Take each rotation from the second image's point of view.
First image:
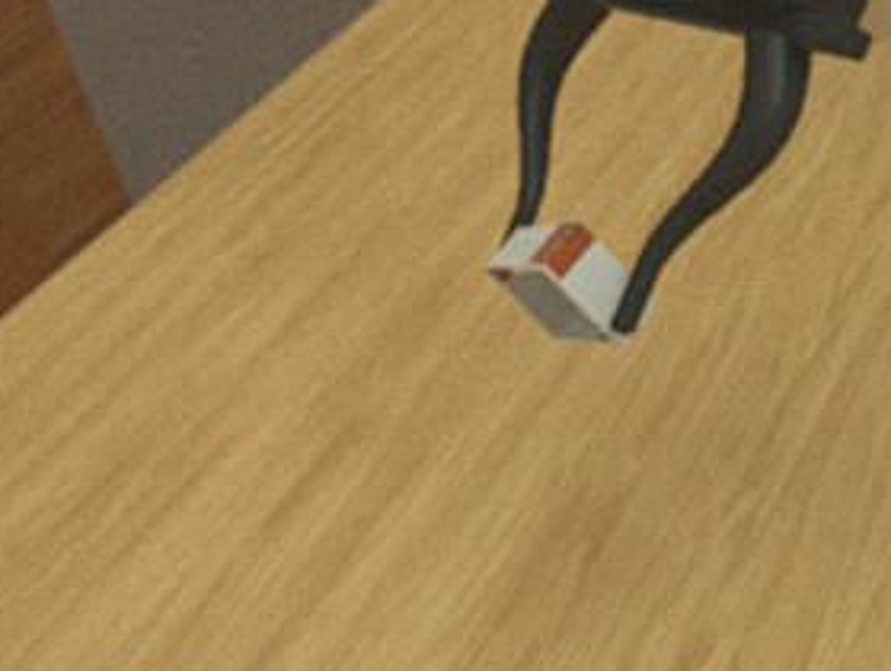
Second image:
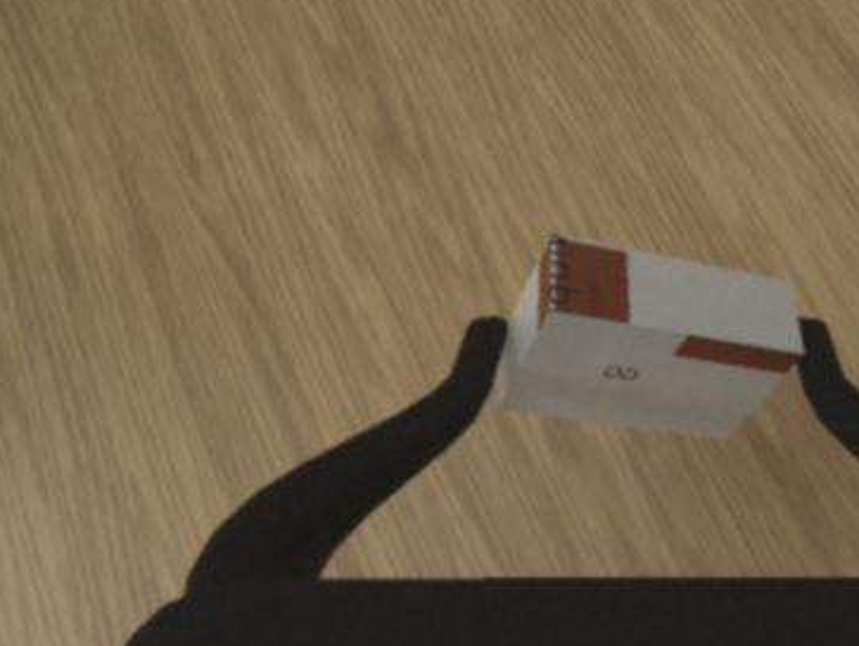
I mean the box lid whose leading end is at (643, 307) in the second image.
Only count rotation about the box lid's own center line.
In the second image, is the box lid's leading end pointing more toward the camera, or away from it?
away
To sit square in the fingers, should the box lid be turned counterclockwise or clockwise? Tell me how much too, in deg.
21 deg counterclockwise
